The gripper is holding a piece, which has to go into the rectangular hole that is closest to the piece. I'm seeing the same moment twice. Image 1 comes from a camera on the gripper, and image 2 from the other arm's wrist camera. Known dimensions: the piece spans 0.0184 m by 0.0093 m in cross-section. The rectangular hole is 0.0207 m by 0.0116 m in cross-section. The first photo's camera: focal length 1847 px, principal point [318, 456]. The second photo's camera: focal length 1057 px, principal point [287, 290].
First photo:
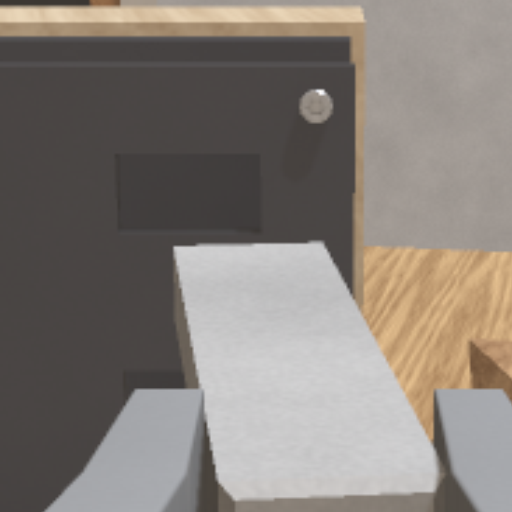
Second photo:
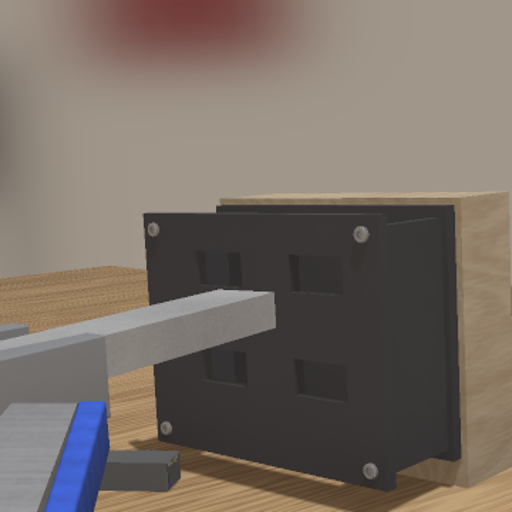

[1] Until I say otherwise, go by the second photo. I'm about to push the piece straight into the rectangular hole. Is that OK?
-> No. Swing the piece's tail end 6 degrees away from the camera, pivoting on its tip. Shift the piece 5.3 mm up in the image and 9.0 mm away from the camera. Then guide it straight in.
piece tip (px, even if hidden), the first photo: [248, 278]
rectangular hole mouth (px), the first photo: [188, 193]
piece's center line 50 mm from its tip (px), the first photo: [288, 398]
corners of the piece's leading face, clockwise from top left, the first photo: [182, 253], [312, 250], [312, 304], [184, 307]
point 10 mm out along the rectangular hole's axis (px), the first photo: [184, 207]
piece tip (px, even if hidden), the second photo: [249, 307]
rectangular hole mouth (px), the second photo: [315, 275]
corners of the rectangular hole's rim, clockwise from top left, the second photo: [288, 254], [341, 256], [343, 296], [290, 292]
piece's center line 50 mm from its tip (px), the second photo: [116, 343]
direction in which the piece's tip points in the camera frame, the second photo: [0.58, -0.15, 0.80]
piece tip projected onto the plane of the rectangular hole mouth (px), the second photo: [341, 288]
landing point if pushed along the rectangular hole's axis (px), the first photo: [257, 217]

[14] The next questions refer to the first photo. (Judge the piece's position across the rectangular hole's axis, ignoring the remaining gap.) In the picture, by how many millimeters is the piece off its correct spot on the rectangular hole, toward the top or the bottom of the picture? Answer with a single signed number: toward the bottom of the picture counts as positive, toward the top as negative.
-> +3.5 mm

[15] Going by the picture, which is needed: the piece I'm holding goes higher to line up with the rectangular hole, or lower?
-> higher

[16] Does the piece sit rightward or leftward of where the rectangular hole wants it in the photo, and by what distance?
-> Rightward, 9.9 mm

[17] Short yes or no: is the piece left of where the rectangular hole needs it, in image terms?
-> No
